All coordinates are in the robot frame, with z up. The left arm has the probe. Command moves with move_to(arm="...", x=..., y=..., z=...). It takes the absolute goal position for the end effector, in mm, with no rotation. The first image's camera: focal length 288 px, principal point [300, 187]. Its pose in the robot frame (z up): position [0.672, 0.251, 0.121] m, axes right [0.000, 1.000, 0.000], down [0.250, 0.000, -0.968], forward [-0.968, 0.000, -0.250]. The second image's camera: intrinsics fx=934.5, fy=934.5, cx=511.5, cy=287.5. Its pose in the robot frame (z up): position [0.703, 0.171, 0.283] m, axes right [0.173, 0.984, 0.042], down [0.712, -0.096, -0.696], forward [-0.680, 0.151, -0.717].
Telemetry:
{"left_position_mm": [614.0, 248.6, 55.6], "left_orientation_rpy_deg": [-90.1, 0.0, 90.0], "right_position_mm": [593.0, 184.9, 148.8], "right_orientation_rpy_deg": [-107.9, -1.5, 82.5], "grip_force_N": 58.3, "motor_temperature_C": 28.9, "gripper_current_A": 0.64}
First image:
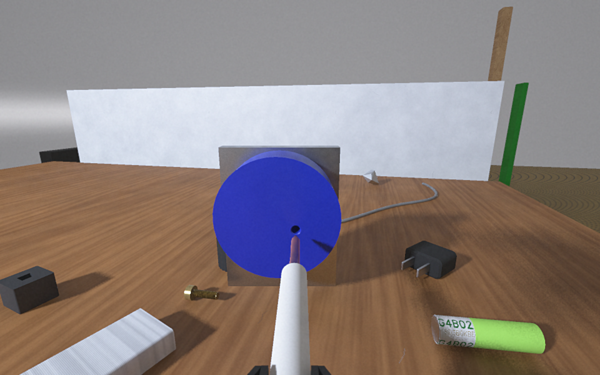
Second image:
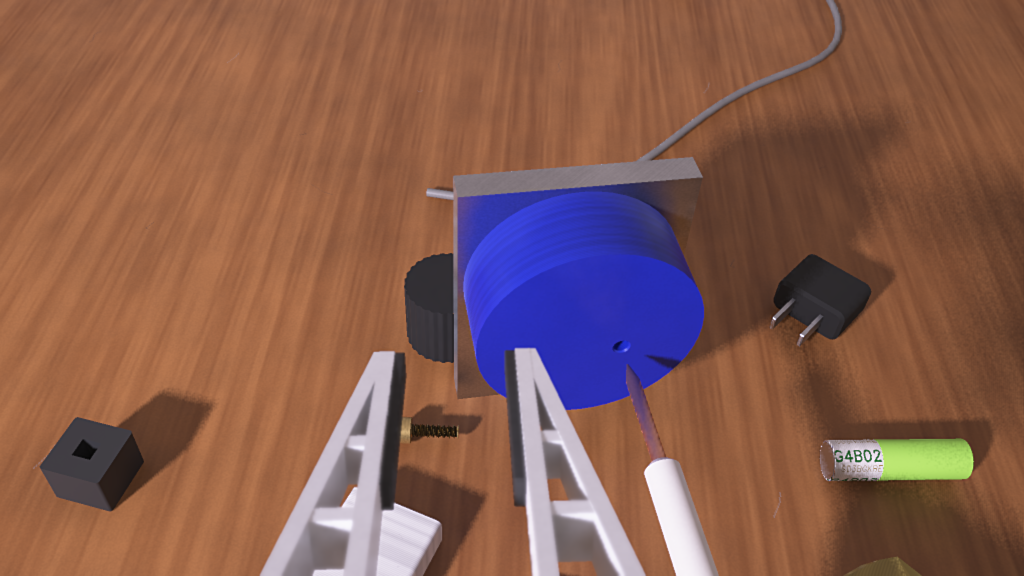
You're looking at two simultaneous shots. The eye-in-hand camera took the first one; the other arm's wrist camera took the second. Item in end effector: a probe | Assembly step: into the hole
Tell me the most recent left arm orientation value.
[-90.1, 0.0, 90.0]
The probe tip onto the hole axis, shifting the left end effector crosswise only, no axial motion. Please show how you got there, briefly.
Now at [614.0, 248.6, 55.6]
Move by [0.0, 0.0, 0.2]
x: 614.0 + 0.0 = 614.0
y: 248.6 + 0.0 = 248.6
z: 55.6 + 0.2 = 55.8
So: move_to(arm="left", x=614.0, y=248.6, z=55.8)
